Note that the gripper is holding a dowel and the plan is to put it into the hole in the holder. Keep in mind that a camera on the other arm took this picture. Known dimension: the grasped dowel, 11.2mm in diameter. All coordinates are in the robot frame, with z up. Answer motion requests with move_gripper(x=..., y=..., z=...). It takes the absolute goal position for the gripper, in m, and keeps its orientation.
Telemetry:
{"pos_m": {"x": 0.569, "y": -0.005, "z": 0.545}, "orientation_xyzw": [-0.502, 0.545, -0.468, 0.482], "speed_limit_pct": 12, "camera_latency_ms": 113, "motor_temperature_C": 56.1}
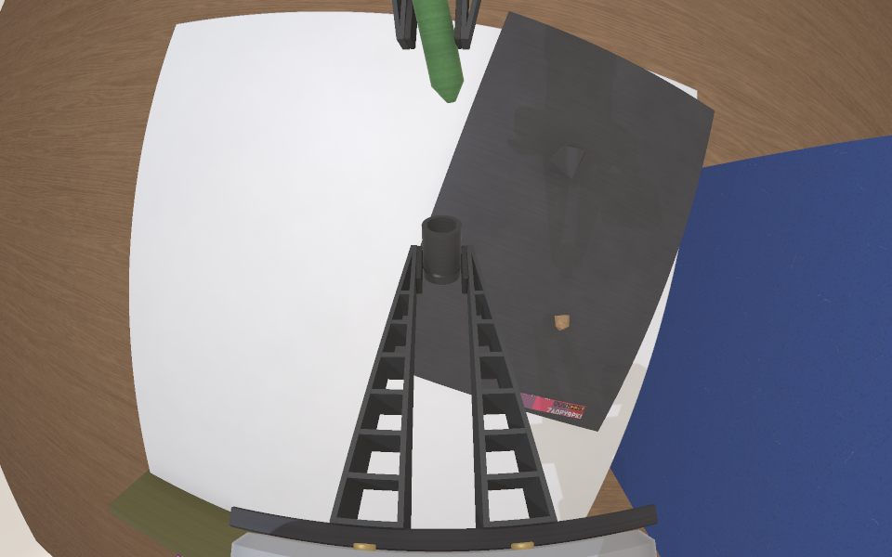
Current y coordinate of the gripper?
-0.005 m
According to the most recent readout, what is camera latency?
113 ms
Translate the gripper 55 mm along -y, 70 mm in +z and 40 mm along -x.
move_gripper(x=0.529, y=-0.060, z=0.615)
